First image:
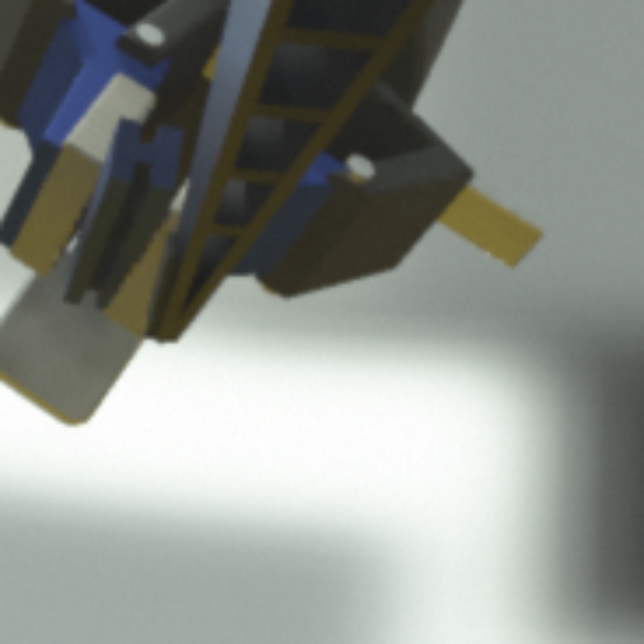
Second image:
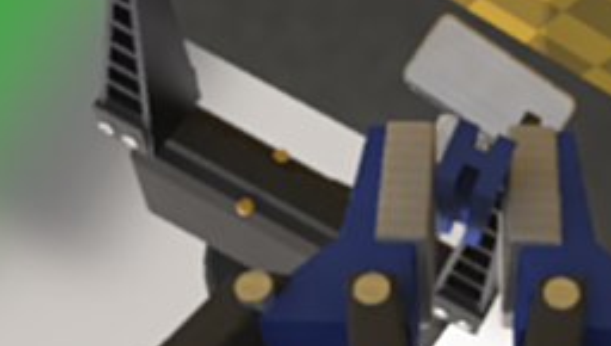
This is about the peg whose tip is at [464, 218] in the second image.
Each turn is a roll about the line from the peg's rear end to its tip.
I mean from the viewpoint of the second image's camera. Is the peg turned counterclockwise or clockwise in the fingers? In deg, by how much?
22° clockwise

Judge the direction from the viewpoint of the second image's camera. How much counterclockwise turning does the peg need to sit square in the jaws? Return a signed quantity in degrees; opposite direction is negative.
22

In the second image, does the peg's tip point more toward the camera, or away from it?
away
